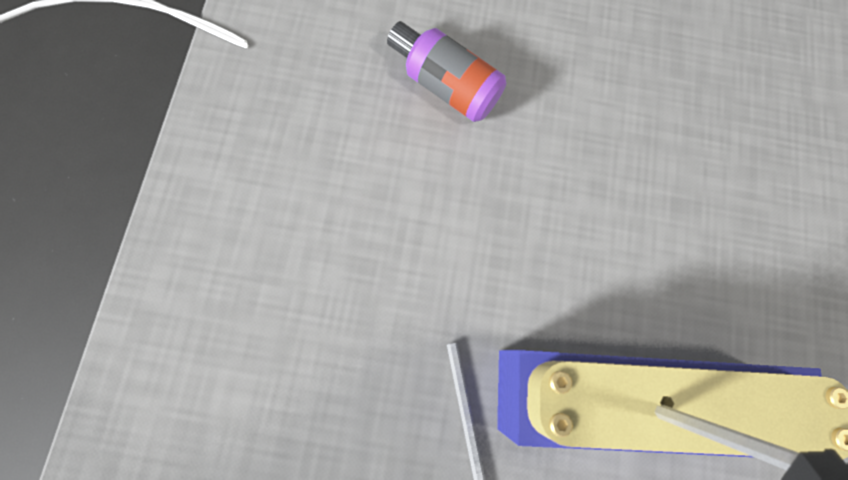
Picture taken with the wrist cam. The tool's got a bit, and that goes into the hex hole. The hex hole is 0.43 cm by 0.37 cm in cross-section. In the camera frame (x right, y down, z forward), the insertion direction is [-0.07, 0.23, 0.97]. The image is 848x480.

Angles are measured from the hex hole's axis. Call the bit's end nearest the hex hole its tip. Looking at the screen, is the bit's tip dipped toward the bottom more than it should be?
No

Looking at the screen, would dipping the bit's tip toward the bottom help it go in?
Yes

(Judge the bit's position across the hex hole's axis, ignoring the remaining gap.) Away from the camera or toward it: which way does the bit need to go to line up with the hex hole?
away

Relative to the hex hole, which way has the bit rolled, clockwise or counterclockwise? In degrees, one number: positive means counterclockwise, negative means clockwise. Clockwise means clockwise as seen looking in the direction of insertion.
5

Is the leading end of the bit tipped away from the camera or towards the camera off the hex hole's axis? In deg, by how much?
1 degree towards

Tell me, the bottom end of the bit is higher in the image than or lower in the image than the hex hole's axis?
Lower

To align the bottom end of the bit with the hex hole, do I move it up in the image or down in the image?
Up

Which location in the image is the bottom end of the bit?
[660, 411]

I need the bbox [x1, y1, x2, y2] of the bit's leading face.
[654, 405, 667, 418]

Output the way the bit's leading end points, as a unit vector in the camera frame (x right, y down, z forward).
[-0.07, 0.15, 0.99]

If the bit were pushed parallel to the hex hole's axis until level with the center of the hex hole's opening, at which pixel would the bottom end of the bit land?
[657, 410]
